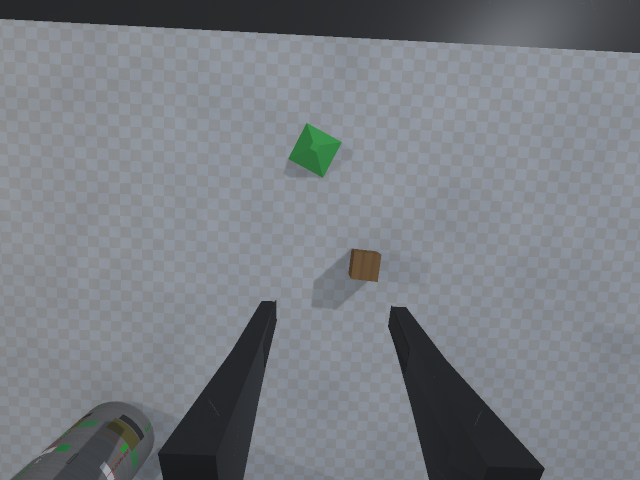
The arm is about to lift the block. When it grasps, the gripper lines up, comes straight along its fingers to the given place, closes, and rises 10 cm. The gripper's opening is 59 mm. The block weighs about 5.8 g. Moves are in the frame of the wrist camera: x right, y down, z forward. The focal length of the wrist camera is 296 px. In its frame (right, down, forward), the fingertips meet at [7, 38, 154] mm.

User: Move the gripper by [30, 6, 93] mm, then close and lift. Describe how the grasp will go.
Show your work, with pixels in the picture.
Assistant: Open fingertips: [329, 291] and [399, 294]
Their height above the table: 9 mm
Way in: clear.
Between the pads: nothing. They close 6 mm to the side of it.
Answer: The fingers miss it, and close on air.
